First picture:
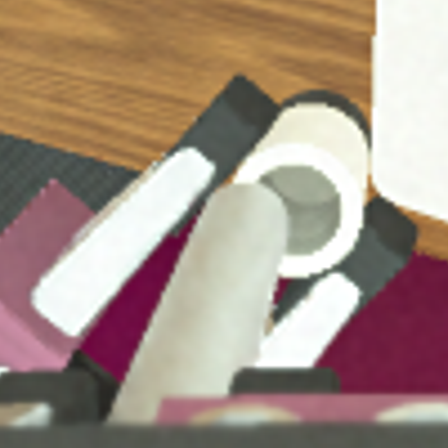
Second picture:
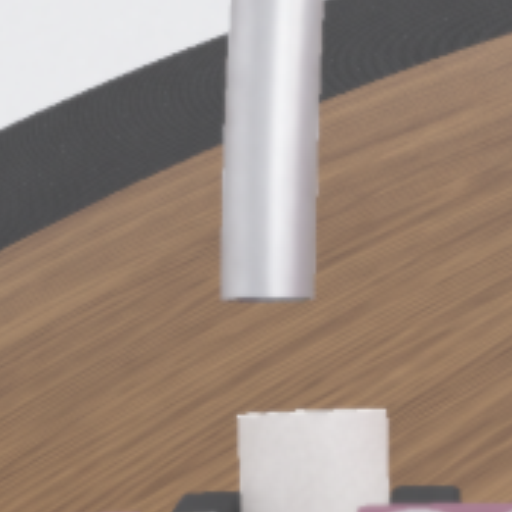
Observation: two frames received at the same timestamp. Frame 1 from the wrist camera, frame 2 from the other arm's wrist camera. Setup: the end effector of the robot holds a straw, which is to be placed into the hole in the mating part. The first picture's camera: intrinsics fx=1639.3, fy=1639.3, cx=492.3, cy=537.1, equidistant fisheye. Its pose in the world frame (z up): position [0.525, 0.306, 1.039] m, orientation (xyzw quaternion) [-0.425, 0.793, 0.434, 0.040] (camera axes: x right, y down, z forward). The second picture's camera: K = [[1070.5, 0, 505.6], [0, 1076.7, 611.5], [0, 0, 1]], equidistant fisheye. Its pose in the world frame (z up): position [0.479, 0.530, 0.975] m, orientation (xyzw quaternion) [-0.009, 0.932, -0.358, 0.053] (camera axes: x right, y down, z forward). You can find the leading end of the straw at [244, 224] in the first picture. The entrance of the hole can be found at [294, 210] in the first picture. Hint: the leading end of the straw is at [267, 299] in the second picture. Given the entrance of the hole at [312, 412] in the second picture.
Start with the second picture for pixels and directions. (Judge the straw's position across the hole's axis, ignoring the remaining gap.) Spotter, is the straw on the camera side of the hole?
Yes
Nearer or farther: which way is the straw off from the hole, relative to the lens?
Nearer
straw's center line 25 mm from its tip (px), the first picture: [221, 291]
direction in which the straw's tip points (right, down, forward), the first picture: [-0.06, -0.43, 0.90]
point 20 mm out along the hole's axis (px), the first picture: [280, 251]
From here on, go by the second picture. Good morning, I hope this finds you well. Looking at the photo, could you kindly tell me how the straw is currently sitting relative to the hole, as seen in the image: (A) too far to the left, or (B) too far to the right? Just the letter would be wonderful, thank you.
A
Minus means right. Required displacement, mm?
-4.3 mm
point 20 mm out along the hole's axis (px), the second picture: [308, 220]
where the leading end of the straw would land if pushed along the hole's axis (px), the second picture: [270, 414]
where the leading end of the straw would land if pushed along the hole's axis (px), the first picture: [254, 202]
